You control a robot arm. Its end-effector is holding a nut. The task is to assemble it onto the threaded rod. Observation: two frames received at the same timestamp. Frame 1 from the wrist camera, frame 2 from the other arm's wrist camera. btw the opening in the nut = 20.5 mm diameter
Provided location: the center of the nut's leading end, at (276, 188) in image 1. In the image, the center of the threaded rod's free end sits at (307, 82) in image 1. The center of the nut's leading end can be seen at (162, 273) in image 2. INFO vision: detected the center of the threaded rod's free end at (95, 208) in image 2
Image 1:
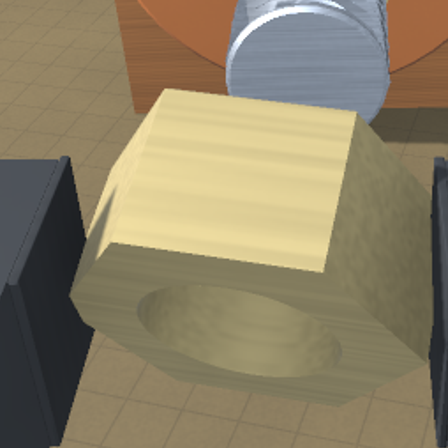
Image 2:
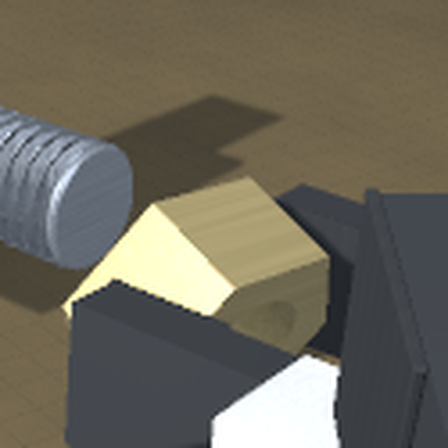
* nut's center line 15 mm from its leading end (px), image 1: (243, 316)
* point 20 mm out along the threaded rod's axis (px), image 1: (299, 184)
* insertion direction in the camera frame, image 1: [0.01, -0.57, 0.82]
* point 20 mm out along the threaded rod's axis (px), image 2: (206, 250)
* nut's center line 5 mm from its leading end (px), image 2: (184, 297)
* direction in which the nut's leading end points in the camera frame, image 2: [-0.58, -0.63, 0.52]
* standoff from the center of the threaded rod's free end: 14.8 mm
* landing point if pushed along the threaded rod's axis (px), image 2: (81, 241)
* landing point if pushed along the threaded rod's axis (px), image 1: (284, 114)
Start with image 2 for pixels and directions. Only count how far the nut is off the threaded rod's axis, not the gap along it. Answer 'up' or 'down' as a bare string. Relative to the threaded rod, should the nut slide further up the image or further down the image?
up
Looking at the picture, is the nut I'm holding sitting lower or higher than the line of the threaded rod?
lower
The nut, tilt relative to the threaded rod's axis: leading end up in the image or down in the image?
up
